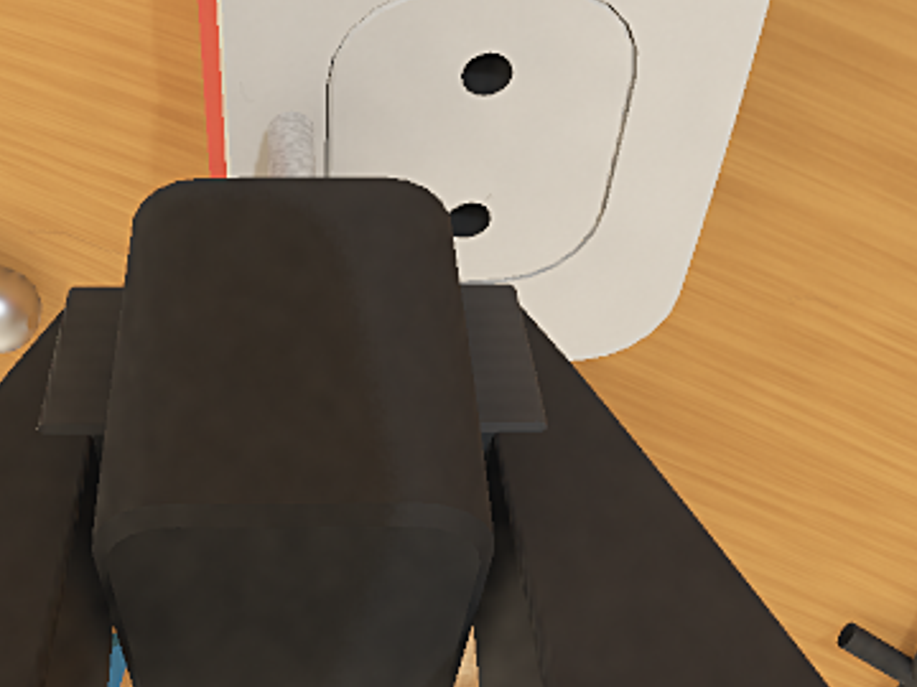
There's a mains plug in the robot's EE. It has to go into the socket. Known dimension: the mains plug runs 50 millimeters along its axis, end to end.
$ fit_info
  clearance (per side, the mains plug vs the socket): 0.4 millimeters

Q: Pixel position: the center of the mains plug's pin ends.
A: (291, 201)
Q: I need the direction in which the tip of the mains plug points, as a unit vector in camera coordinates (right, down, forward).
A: [0.01, -0.76, 0.65]
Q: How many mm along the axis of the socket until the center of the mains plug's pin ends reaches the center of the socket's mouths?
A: 1.9 mm
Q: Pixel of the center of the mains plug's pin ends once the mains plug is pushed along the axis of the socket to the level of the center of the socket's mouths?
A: (289, 189)
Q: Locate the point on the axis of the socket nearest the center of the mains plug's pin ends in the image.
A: (481, 162)
